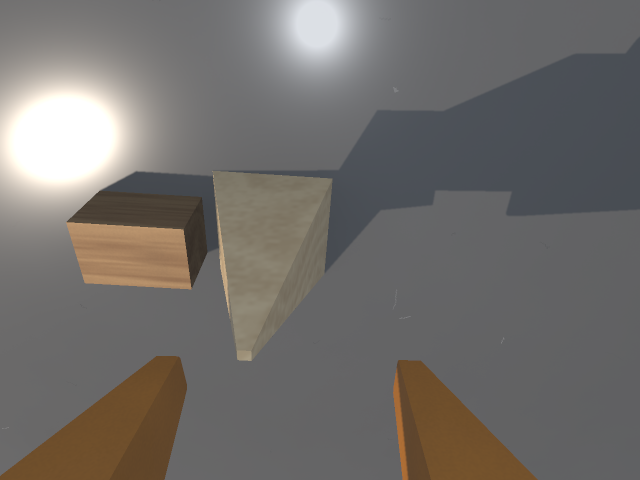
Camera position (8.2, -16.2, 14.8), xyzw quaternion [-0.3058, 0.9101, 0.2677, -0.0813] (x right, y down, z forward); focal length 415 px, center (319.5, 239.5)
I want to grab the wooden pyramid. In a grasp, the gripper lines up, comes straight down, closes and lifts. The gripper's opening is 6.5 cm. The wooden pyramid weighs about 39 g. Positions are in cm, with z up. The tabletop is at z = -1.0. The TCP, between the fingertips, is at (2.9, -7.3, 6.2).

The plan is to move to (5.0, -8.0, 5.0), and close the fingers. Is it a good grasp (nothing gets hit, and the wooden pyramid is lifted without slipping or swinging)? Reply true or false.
true

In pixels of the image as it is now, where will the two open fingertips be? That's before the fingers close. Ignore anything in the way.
(144, 299) and (354, 302)
